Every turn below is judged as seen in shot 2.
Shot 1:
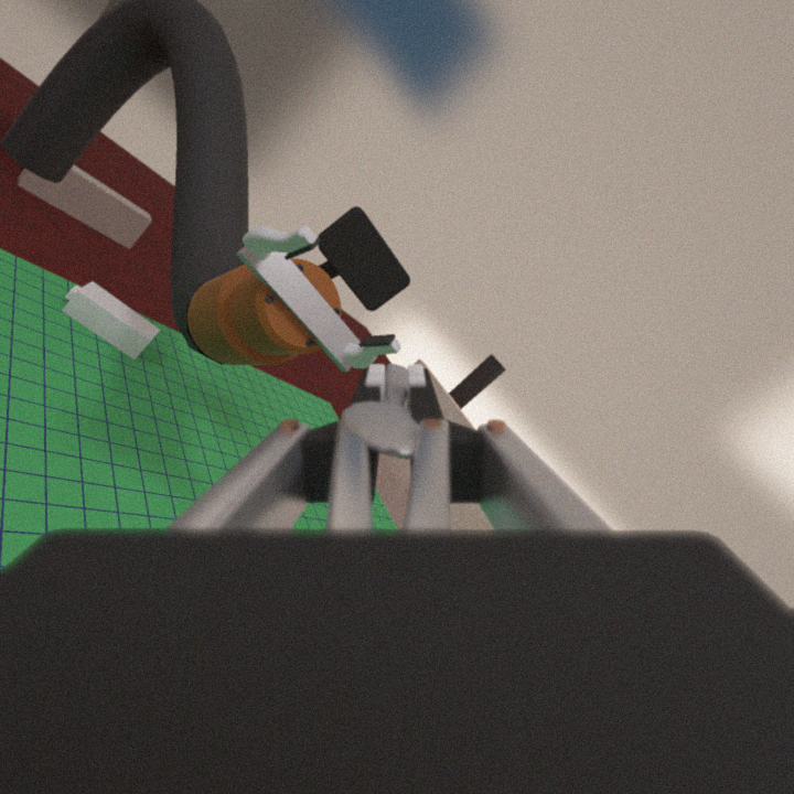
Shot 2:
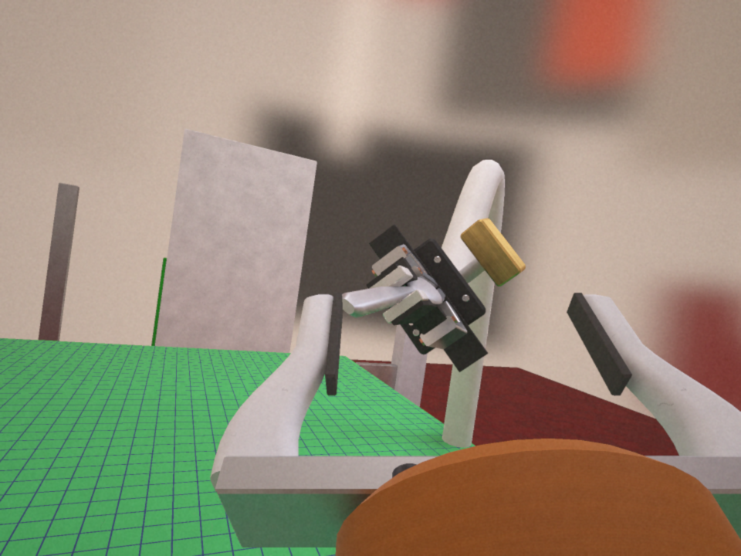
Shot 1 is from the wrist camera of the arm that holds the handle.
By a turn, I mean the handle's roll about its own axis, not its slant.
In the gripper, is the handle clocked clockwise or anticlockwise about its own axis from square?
Anticlockwise

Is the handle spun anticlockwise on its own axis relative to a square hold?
Yes

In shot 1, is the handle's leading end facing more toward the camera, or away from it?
Away
